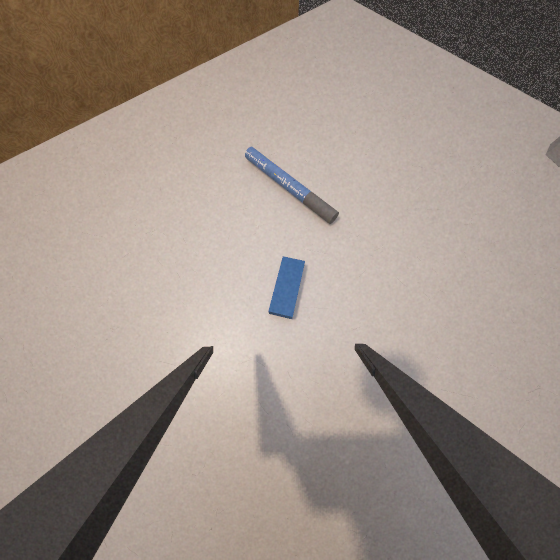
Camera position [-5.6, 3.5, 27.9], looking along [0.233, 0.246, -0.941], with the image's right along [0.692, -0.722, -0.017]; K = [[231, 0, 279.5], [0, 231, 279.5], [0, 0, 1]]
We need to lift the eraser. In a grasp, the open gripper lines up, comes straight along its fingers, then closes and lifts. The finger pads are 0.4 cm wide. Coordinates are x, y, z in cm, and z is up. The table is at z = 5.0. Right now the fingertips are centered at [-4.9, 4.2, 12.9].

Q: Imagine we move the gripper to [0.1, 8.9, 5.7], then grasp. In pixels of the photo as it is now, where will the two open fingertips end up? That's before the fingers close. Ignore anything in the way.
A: [241, 282] and [327, 281]

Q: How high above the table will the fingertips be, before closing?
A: 0.7 cm

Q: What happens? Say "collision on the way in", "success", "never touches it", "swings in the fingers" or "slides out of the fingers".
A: success
